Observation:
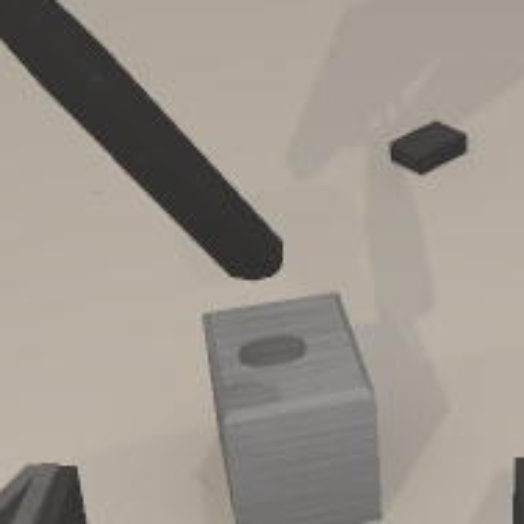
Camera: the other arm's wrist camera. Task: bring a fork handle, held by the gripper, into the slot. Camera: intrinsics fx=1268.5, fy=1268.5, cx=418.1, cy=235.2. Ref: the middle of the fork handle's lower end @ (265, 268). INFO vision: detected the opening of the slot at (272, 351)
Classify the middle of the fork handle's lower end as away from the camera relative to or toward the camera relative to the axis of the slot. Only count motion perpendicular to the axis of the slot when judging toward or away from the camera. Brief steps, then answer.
Leading end at (265, 268), slot at (272, 351)
Gap along the axis ≈ 24.1 mm
Pushed straight in, it lands at (274, 360)
Its miss has a component of 9.8 px toward the camera
Scale that way ≈ 2.76 px/mm
Offset = 9.8 / 2.76 = 3.6 mm
Answer: toward

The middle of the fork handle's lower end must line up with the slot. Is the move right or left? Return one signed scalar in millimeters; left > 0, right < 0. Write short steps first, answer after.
Leading end at (265, 268), slot at (272, 351)
Gap along the axis ≈ 24.1 mm
Pushed straight in, it lands at (274, 360)
Its miss has a component of 1.5 px right
Scale that way ≈ 4.59 px/mm
Offset = 1.5 / 4.59 = 0.3 mm
Answer: 0.3

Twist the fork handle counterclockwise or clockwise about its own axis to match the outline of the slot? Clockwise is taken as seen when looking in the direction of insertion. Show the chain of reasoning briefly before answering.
Across its leading end, its midline runs from (248, 273) to (282, 264)
Matched to the slot, that would run from (248, 279) to (282, 257)
So it's rolled about 26° clockwise
Answer: counterclockwise

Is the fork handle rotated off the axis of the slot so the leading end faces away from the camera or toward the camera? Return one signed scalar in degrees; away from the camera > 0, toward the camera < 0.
9
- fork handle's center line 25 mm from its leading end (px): (193, 193)
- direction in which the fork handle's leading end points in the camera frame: [0.48, 0.60, 0.63]
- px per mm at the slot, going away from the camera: 2.7
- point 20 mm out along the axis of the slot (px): (264, 275)
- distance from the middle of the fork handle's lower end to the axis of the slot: 3.6 mm
